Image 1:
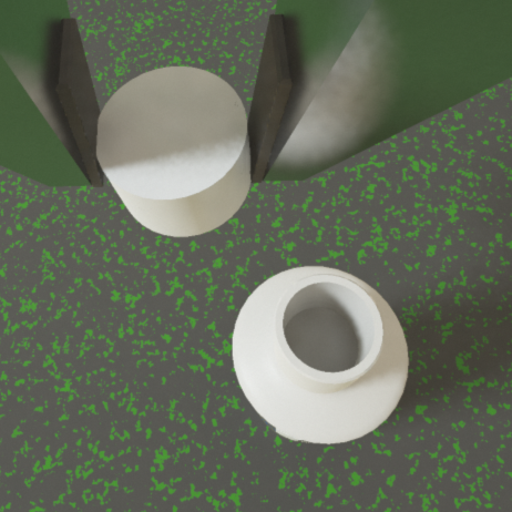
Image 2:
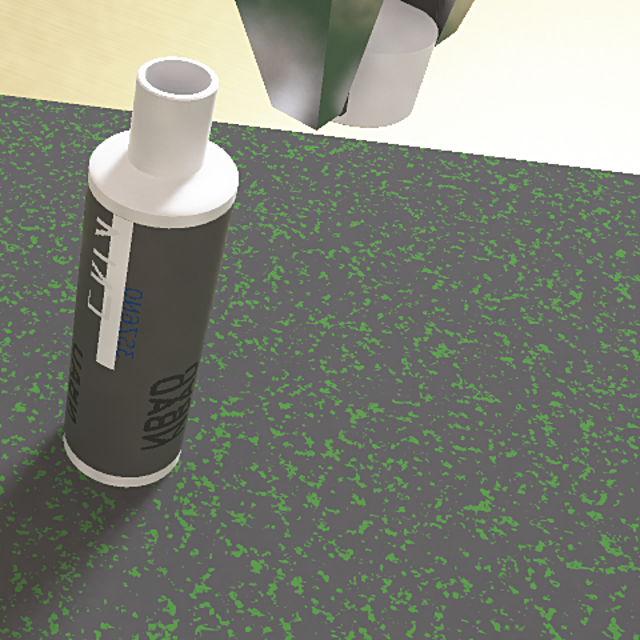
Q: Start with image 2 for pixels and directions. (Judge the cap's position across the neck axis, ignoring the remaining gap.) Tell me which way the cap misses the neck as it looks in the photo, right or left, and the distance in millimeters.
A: Right, 34 millimeters

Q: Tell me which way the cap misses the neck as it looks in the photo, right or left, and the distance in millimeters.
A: Right, 34 millimeters
